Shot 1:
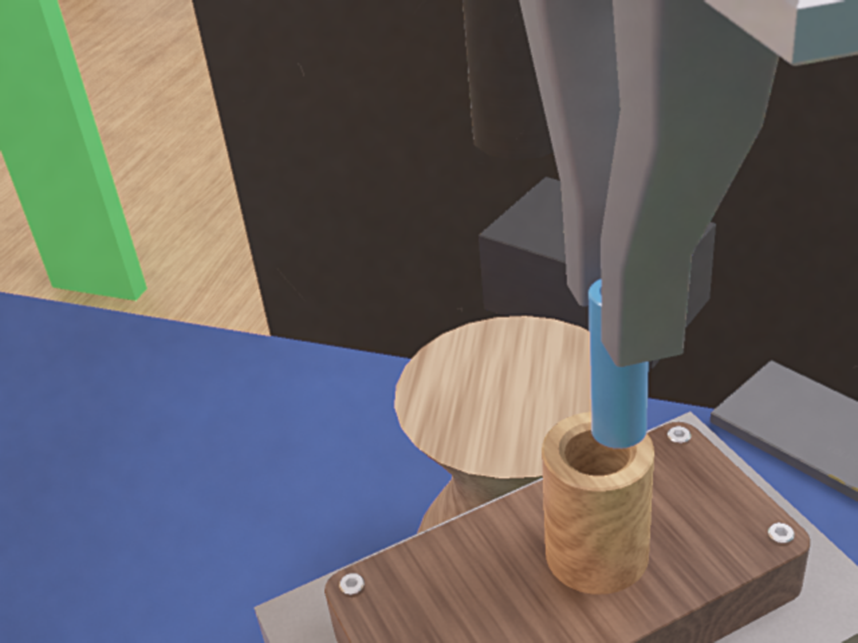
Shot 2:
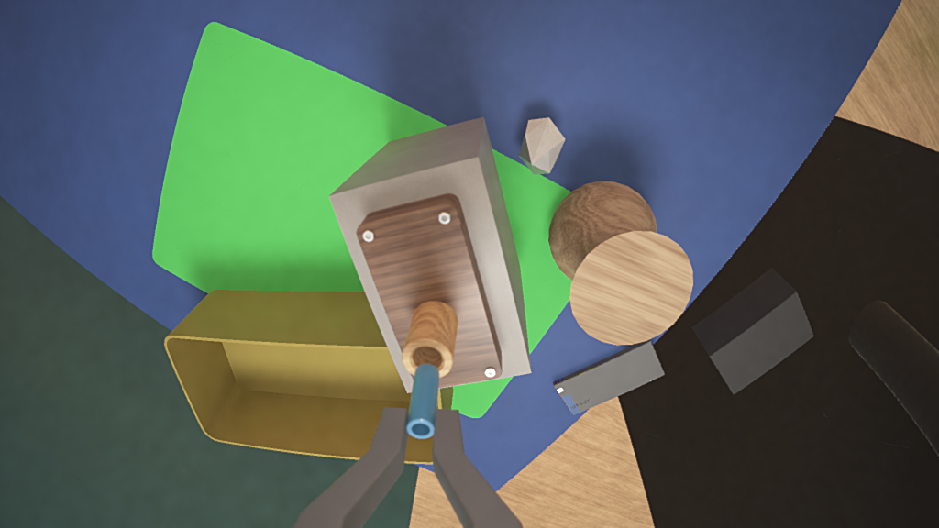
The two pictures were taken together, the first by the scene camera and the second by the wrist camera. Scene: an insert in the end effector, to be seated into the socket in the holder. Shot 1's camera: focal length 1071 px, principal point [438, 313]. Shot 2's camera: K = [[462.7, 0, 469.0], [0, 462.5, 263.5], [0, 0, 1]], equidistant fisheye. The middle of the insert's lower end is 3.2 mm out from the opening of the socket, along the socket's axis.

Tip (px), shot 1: [619, 430]
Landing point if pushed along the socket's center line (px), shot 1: [618, 442]
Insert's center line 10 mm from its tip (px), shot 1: [618, 387]
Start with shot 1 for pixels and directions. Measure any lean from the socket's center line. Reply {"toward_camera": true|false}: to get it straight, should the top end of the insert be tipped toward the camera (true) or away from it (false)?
{"toward_camera": true}
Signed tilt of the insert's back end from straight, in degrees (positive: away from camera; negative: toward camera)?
+2.6°
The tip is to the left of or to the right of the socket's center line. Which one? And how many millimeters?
Right, 3.9 mm
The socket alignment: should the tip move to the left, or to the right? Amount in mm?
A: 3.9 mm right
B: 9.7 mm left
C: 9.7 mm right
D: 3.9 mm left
D
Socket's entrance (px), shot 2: [427, 360]
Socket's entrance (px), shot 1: [597, 448]
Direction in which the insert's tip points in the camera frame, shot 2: [0.00, -0.44, 0.90]
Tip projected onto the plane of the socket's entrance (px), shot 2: [428, 368]
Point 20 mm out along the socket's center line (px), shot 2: [420, 394]
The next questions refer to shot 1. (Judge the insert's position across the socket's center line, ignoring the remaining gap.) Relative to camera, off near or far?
Far
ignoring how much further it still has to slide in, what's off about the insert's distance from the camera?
it's too far
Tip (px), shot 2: [427, 373]
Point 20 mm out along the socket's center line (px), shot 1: [597, 365]
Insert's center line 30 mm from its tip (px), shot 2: [420, 428]
